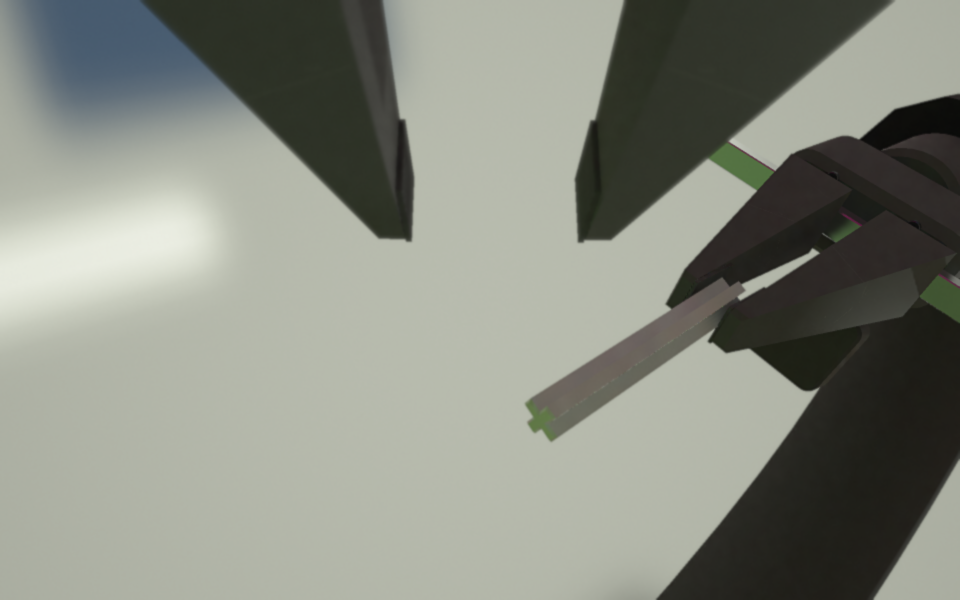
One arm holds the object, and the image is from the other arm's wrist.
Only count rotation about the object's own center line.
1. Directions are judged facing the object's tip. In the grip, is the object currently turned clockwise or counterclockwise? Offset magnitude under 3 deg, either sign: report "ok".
clockwise
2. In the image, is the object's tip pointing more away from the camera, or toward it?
toward
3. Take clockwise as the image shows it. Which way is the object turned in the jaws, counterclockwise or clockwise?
clockwise
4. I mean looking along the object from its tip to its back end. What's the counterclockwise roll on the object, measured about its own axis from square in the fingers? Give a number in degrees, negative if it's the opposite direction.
-19
